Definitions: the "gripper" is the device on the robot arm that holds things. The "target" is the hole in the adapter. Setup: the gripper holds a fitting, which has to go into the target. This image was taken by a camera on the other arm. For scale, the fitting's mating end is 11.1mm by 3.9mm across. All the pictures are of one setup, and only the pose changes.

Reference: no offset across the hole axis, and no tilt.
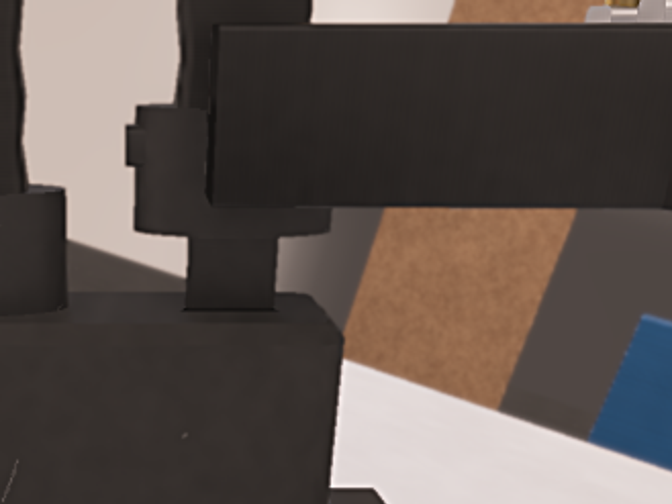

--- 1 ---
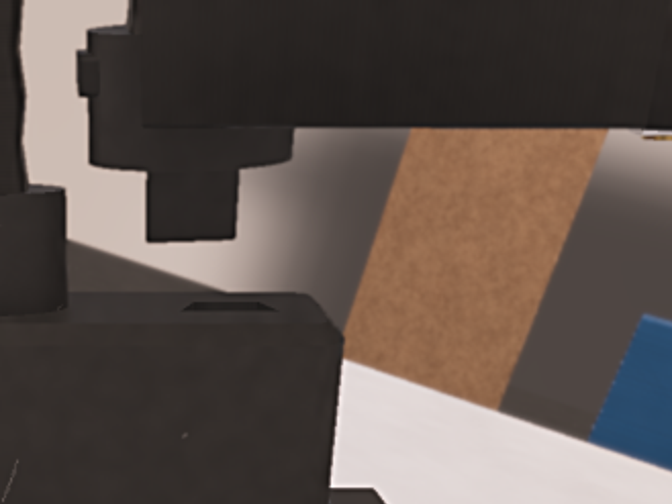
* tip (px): [188, 237]
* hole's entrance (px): [227, 306]
